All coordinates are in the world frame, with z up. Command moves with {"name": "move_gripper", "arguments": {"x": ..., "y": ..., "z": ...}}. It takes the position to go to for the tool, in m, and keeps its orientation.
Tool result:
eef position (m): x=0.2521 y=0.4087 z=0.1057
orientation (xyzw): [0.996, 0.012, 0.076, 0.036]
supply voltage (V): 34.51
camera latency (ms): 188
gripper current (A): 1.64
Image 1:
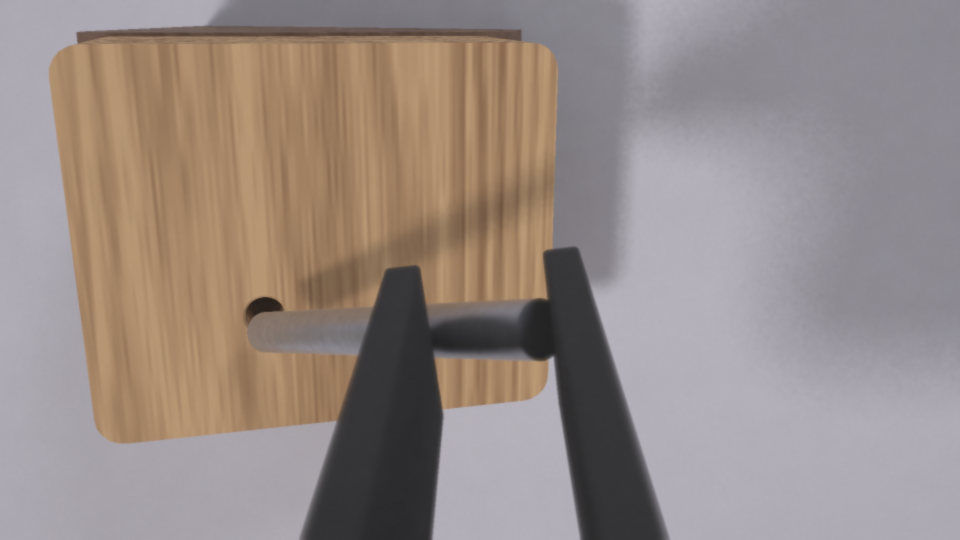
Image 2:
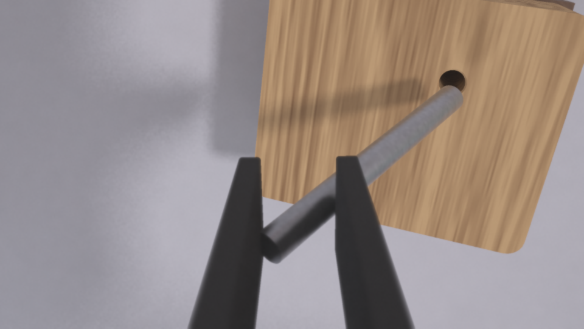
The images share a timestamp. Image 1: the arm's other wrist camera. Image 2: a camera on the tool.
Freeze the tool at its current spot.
{"name": "move_gripper", "arguments": {"x": 0.2521, "y": 0.4087, "z": 0.1057}}
